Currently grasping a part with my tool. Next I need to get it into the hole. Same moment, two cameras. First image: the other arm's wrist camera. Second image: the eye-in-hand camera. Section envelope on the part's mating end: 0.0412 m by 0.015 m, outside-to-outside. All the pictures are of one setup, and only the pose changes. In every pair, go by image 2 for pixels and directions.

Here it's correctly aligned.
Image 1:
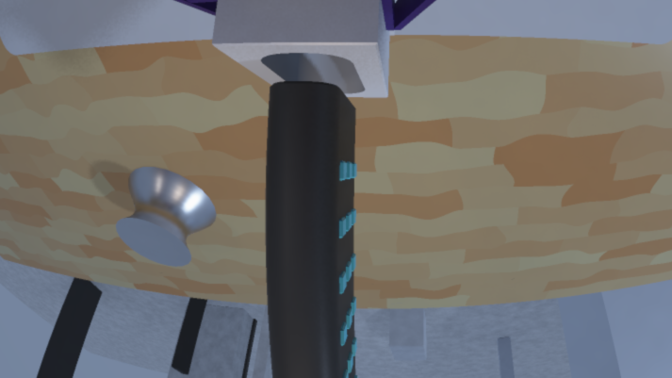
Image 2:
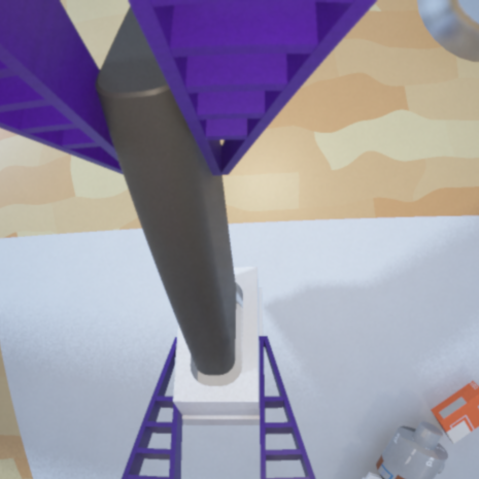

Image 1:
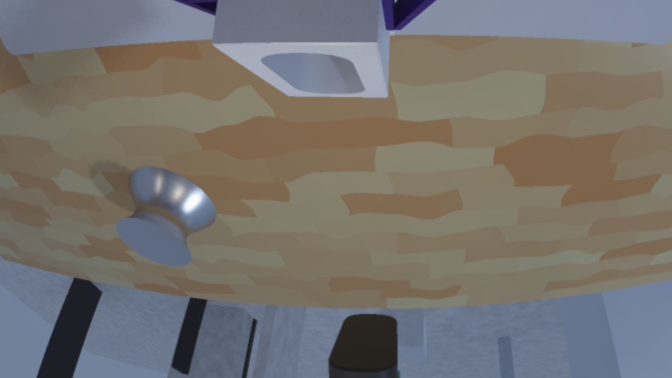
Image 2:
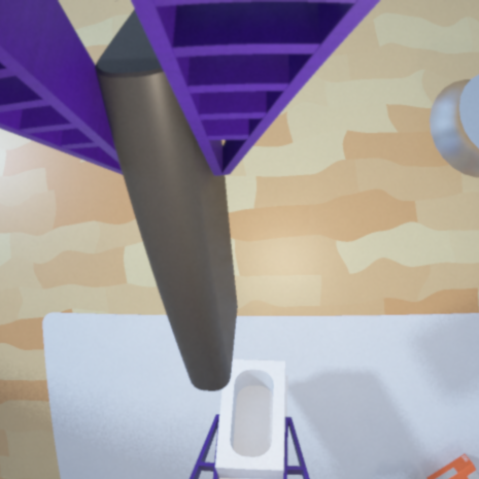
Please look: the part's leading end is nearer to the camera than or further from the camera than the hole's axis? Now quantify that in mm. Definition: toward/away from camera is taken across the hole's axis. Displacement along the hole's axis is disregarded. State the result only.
4.5 mm further
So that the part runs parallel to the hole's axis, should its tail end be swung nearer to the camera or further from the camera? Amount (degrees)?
2° further
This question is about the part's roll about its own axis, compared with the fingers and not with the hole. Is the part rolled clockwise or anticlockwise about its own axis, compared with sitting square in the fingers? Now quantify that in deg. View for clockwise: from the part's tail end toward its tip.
4° clockwise
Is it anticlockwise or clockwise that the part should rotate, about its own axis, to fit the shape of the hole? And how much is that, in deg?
1° anticlockwise
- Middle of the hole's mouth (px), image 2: (252,411)
